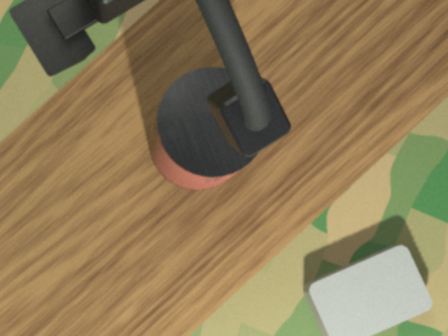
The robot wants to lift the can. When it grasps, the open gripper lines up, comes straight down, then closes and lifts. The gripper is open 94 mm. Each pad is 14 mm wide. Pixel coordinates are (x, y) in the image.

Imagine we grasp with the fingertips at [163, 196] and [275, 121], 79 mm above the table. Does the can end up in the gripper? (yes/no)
yes
